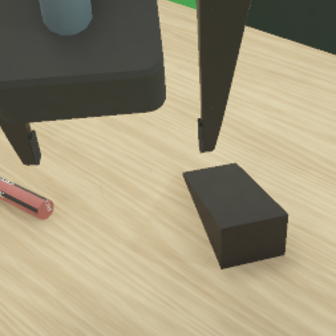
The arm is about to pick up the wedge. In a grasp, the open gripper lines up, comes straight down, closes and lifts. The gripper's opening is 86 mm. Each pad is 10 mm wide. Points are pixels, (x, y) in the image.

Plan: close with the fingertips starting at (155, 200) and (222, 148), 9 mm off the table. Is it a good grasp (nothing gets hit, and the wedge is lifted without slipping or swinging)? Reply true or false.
false
